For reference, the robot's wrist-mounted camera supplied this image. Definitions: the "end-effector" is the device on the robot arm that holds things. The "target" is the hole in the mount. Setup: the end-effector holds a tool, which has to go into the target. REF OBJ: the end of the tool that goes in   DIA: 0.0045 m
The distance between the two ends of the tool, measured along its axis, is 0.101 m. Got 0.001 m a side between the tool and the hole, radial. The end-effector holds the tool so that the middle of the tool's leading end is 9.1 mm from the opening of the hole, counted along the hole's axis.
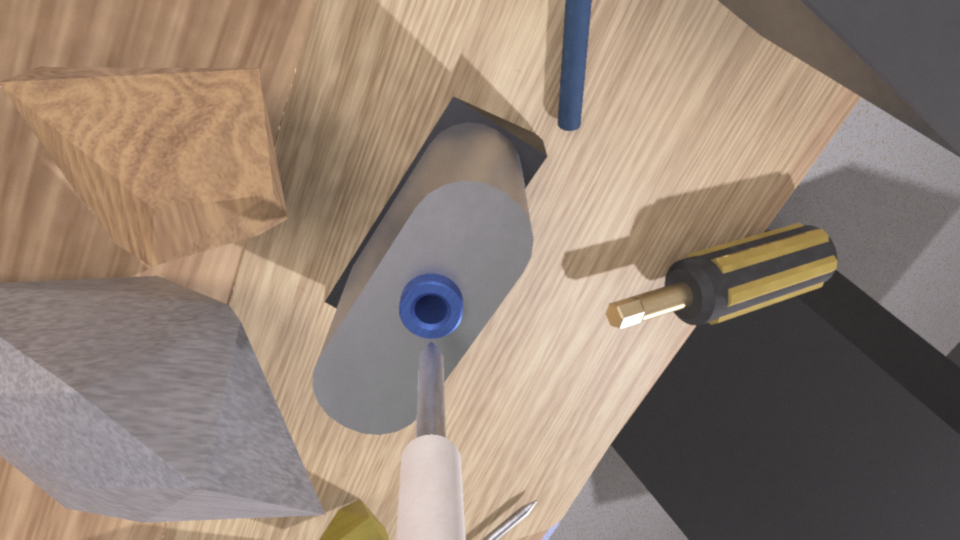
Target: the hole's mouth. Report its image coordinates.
(430,311)

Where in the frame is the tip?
(431,343)

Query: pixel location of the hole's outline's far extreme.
(428,326)

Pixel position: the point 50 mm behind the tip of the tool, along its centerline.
(430,501)

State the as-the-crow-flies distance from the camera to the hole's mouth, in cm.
16.4 cm

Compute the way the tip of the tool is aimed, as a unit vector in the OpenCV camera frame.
[-0.06, -0.34, 0.94]

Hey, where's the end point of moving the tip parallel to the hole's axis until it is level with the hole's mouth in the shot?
(433,321)

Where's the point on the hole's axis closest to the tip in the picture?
(427,332)

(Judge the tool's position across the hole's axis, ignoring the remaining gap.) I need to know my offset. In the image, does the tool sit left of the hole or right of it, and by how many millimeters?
Right of it, 0.8 mm

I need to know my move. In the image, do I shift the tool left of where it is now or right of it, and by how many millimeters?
Left of it, 0.8 mm

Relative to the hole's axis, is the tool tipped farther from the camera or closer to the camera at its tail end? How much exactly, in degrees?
closer, 4 degrees

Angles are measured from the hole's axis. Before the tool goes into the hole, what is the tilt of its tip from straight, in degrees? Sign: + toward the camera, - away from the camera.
-4°

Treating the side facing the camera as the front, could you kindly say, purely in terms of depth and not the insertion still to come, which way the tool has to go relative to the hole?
Toward the front

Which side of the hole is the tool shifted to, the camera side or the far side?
The far side, 2.2 mm.

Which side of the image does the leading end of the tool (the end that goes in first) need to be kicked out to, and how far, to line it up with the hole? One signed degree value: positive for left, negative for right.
-3°
